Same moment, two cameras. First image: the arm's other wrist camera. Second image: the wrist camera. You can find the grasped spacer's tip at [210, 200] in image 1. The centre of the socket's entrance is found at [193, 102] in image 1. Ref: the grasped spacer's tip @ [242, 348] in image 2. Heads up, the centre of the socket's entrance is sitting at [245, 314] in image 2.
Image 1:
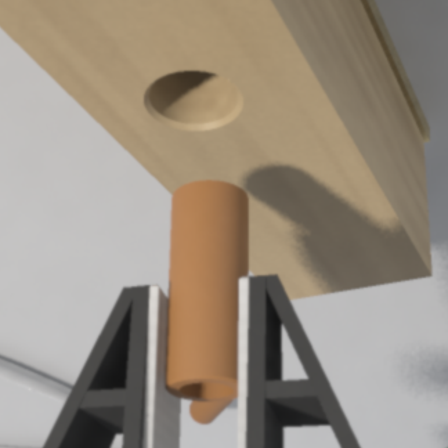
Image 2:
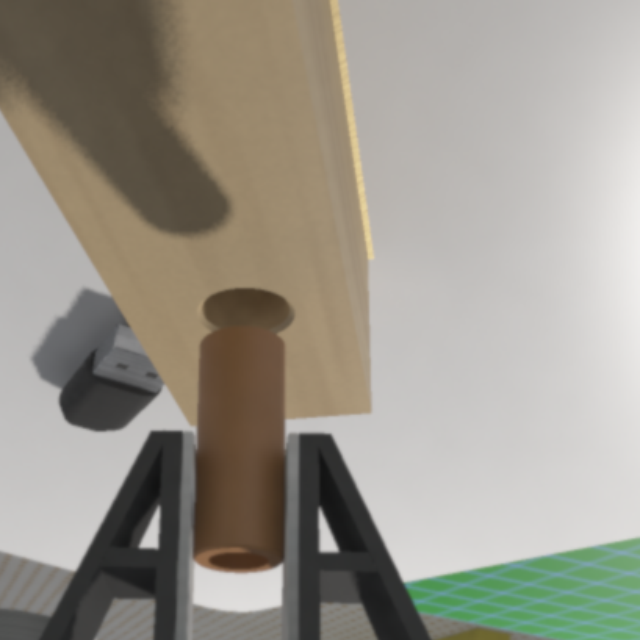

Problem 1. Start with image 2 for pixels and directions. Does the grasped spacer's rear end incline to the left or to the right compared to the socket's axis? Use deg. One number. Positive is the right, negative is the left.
0

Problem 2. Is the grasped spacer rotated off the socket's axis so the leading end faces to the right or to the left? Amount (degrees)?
0 degrees

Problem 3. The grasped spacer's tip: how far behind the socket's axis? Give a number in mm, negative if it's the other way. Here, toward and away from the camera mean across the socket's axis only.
-7.0

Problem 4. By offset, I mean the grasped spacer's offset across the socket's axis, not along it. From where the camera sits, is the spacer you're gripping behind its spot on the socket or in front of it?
In front
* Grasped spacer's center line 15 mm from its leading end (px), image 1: [207, 325]
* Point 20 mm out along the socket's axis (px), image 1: [188, 273]
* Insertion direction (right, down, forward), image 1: [0.02, -0.95, 0.31]
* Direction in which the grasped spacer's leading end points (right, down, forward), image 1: [0.02, -0.95, 0.31]
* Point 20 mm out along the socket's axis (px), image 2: [242, 485]
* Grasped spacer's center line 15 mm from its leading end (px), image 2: [239, 488]
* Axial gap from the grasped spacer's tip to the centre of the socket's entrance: 8.0 mm
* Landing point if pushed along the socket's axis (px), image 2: [244, 278]
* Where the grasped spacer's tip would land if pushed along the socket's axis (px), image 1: [211, 138]
